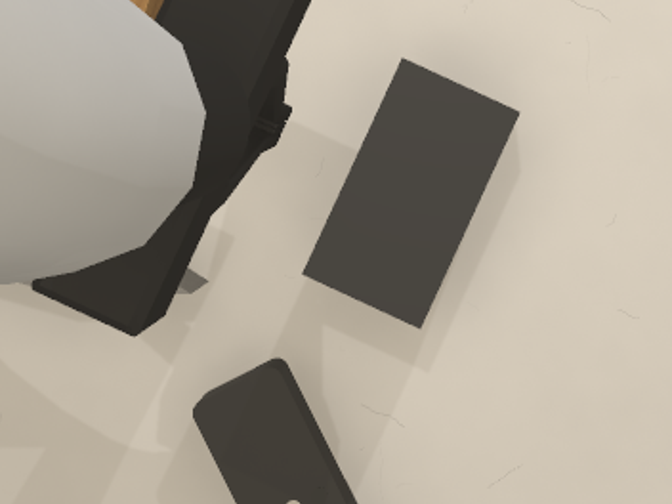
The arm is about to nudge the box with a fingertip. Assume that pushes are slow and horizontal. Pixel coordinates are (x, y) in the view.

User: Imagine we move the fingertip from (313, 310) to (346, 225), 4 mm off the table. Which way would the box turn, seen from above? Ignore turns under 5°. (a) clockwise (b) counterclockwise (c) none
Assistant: a

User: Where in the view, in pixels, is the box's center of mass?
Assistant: (414, 187)

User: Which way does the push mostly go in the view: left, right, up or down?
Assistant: up
